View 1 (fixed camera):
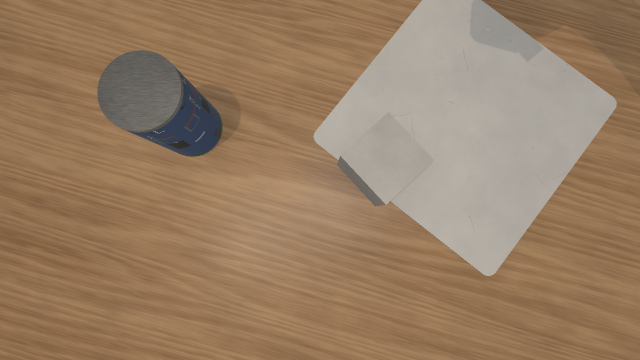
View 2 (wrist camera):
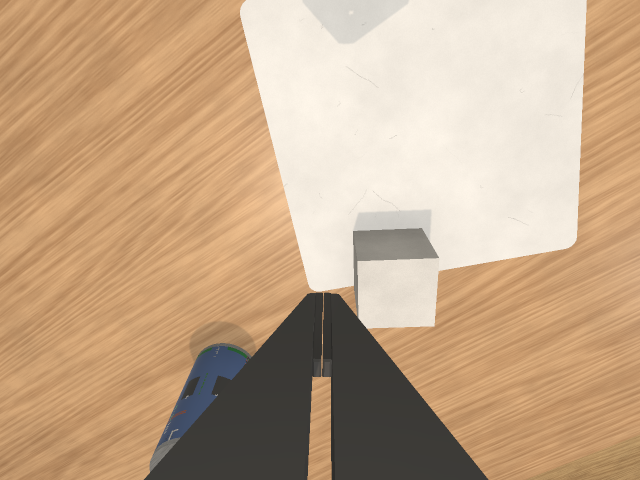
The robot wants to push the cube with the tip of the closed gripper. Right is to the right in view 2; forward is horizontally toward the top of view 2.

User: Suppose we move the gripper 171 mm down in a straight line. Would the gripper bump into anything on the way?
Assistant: No
